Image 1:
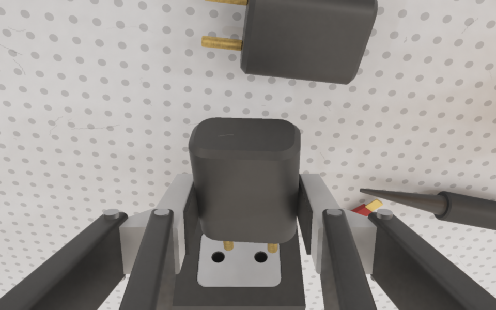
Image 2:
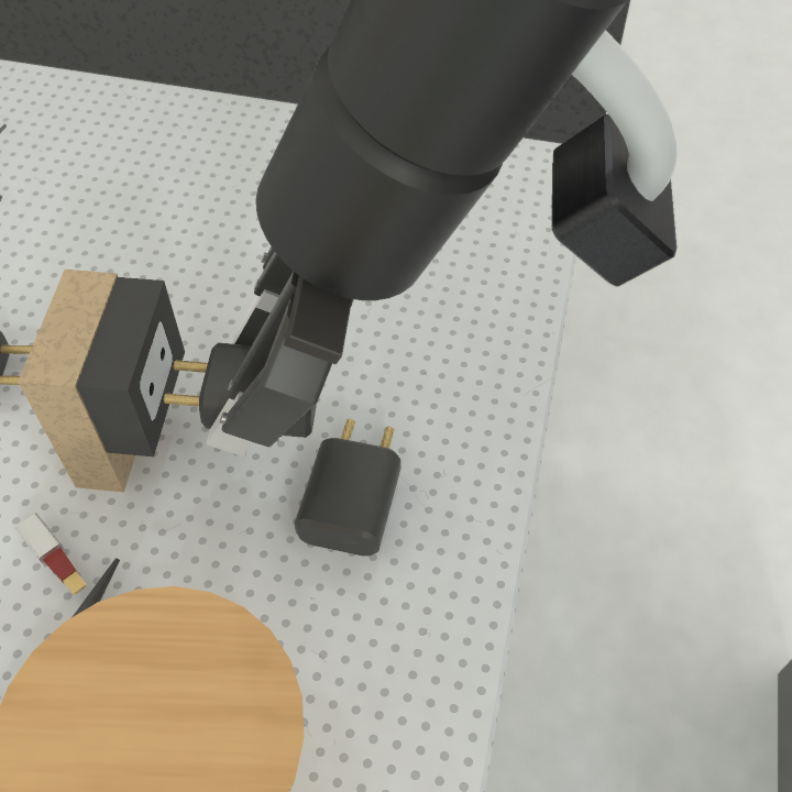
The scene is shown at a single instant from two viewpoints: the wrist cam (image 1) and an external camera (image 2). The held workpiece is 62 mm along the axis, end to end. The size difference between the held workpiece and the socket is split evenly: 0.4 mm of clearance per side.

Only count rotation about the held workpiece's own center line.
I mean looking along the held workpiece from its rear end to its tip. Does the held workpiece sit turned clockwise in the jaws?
Yes
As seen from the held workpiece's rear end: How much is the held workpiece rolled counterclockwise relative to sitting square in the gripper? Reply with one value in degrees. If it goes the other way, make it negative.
-5.5
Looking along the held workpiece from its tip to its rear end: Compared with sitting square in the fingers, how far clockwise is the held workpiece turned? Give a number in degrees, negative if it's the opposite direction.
-5.5
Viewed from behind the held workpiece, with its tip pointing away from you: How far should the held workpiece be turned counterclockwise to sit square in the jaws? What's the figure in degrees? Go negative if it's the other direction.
5.5
